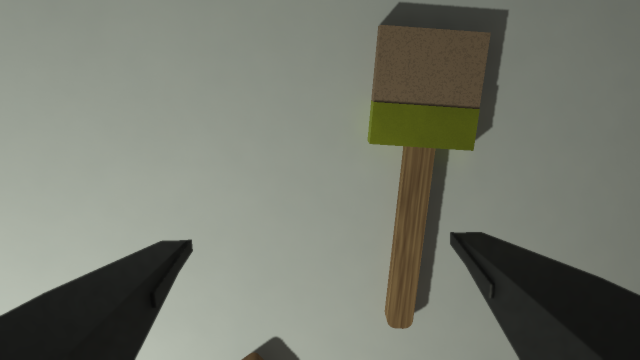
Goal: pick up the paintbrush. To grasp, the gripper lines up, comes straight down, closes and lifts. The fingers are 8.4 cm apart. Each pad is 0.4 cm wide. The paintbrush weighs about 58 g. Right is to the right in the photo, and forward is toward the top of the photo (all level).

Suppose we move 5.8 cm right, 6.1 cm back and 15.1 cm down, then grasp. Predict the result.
It's held firmly, and lifts cleanly.
